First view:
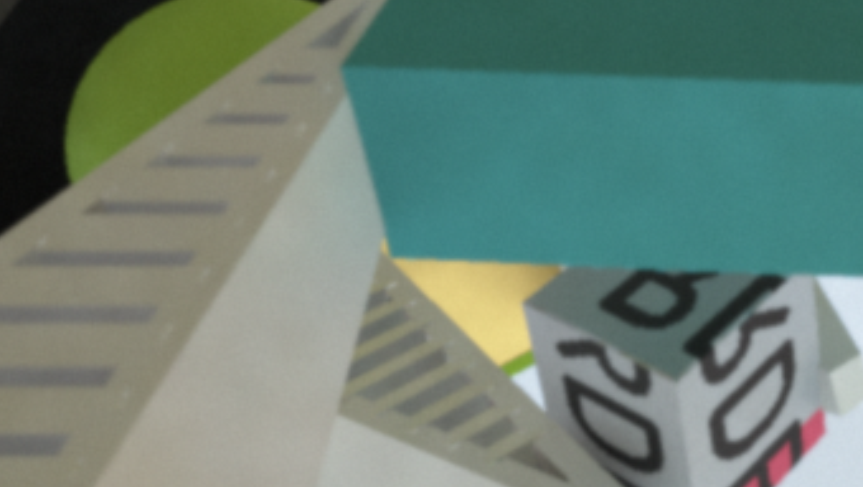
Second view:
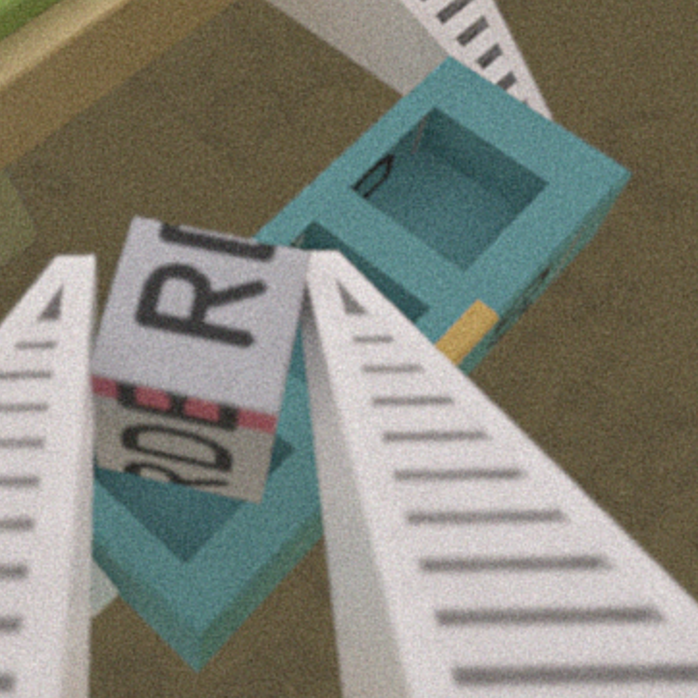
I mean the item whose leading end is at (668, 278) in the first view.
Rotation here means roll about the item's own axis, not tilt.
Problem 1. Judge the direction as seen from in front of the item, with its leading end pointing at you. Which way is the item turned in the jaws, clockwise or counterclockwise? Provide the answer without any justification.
Counterclockwise
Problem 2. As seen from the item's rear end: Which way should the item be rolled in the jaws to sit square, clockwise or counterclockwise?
Counterclockwise
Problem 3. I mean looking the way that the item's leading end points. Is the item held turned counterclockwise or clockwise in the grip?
Clockwise
